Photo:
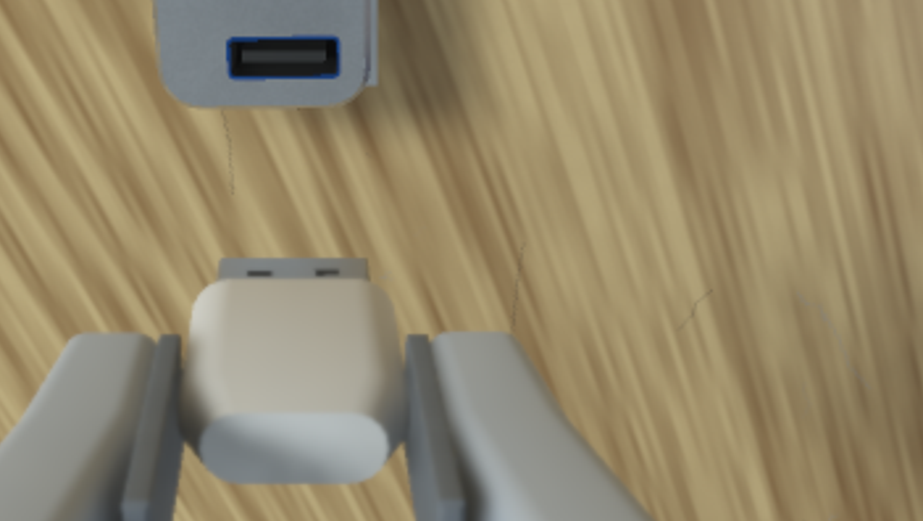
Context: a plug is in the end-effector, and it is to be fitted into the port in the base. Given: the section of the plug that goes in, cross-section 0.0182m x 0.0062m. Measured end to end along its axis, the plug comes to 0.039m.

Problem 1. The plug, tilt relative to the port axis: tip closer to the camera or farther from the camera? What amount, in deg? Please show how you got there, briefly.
Tip at [293, 280]
30 mm back along its center line: [293, 400]
If it were straight, that would be at [276, 415]
The difference has a component of 16.6 px closer to the camera
At about 8.36 px/mm, that's 16.6 / 8.36 = 2.0 mm
Its tail end leans asin(2.0 / 30) = 4° that way, so its tip points farther from the camera
Final answer: farther, 4 degrees

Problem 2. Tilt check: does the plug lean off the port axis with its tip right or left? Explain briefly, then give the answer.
Tip at [293, 280]
30 mm back along its center line: [293, 400]
If it were straight, that would be at [276, 415]
The difference has a component of 14.4 px right
At about 9.86 px/mm, that's 14.4 / 9.86 = 1.5 mm
Its tail end leans asin(1.5 / 30) = 3° that way, so its tip points left
Final answer: left

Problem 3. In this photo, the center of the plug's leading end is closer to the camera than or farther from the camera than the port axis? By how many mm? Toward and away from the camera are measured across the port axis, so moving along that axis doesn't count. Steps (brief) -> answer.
Tip at [293, 280], port at [283, 57]
Gap along the axis ≈ 75.8 mm
Pushed straight in, it lands at [318, 80]
Its miss has a component of 16.3 px farther from the camera
Scale that way ≈ 5.53 px/mm
Offset = 16.3 / 5.53 = 2.9 mm
Final answer: farther, 2.9 mm

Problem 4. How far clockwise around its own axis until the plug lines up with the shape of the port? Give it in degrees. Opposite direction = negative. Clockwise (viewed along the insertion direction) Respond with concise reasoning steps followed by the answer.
Across its tip, its midline runs from [218, 280] to [367, 279]
Matched to the port, that would run from [218, 282] to [367, 278]
So it's rolled about 1° clockwise
Final answer: -1

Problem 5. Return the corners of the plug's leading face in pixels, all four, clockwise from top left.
[218, 257], [368, 256], [367, 302], [219, 303]

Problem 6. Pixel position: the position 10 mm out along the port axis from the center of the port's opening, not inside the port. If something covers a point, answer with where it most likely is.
[279, 76]

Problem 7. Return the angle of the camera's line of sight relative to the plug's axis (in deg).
24 degrees

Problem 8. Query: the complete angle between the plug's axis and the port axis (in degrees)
5 degrees
